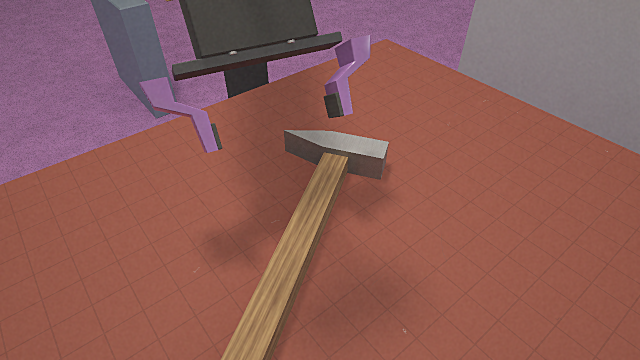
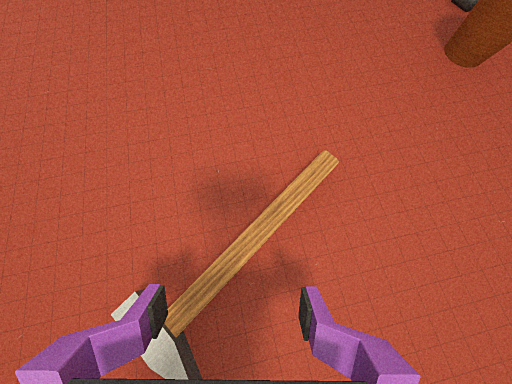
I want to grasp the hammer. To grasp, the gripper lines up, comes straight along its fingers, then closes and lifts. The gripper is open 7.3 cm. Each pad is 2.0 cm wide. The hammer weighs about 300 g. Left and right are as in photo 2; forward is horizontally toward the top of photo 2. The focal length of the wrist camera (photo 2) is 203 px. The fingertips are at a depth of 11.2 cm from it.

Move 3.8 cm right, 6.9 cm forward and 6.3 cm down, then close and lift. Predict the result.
It slips out of the fingers as they lift.
